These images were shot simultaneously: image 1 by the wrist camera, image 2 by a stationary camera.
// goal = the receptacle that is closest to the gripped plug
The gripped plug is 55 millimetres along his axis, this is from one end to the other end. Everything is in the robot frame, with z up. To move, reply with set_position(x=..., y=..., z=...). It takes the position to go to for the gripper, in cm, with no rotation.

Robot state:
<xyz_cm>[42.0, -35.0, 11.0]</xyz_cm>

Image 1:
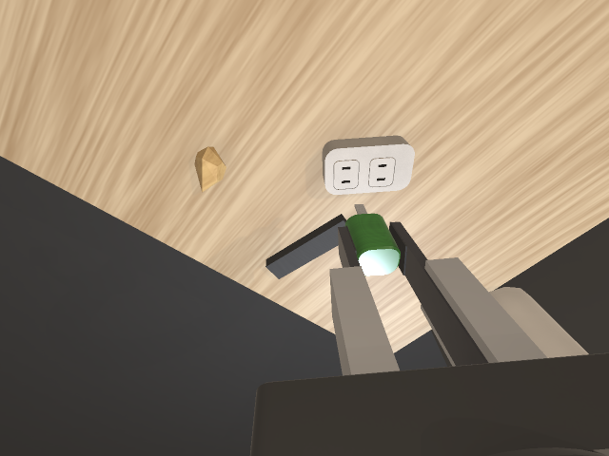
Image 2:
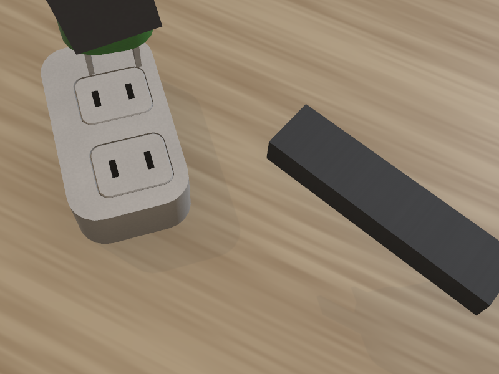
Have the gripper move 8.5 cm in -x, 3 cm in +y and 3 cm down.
set_position(x=33.5, y=-32.0, z=8.0)
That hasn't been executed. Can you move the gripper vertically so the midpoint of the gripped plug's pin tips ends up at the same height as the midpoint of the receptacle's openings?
set_position(x=42.0, y=-35.0, z=5.1)
